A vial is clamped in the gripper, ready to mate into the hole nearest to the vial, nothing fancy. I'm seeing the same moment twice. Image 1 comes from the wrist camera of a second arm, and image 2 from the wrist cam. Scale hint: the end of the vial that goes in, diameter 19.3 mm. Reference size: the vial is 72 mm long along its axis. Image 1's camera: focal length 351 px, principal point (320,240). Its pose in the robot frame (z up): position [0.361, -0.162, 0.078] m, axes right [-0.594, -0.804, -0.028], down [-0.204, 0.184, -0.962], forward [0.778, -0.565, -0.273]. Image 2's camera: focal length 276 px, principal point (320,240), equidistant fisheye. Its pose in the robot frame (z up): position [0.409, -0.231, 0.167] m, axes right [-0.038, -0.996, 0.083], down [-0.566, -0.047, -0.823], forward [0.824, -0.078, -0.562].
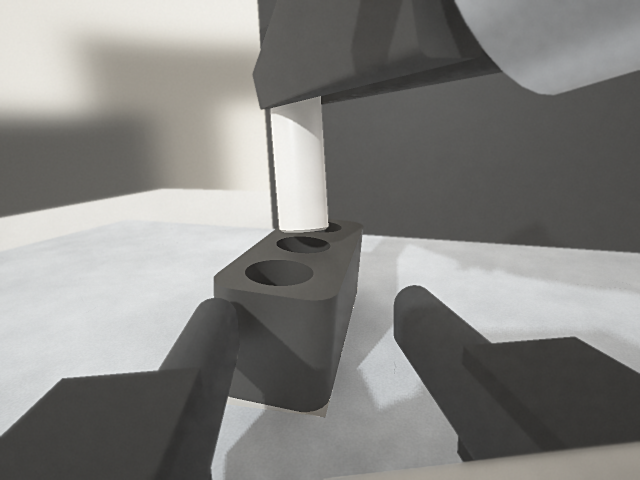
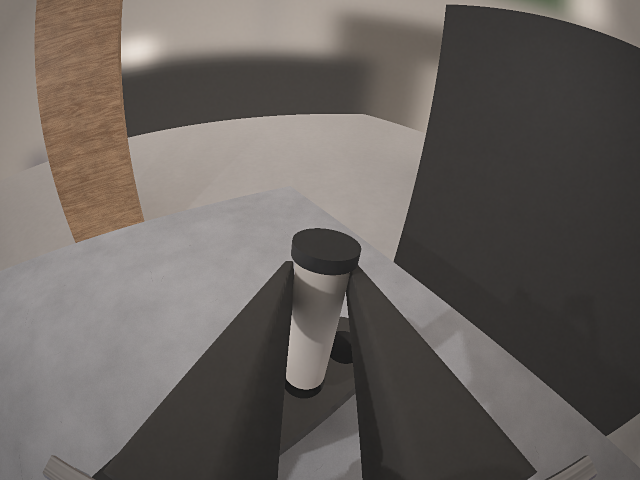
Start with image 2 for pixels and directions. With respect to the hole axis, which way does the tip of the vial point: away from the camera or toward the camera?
toward

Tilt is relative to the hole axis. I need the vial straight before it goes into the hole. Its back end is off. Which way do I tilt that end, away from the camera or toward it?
Toward the camera.

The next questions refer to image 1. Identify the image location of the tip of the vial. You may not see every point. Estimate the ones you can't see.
(304,229)

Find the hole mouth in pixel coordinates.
(303,244)

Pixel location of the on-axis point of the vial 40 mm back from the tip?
(297,125)

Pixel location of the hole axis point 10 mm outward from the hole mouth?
(304,219)

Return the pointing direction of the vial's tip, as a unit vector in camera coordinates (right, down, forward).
[0.06, 0.99, 0.13]

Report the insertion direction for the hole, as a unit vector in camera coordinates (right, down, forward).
[-0.06, 0.95, 0.29]

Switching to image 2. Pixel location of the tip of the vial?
(304,374)

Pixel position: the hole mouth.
(303,379)

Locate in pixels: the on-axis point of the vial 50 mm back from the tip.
(318,295)

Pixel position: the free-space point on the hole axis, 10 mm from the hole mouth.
(305,371)

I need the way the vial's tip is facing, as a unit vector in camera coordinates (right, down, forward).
[-0.14, 0.89, 0.44]

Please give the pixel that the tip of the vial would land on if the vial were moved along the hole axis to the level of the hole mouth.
(303,378)

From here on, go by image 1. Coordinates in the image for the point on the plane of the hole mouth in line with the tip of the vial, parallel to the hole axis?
(303,244)
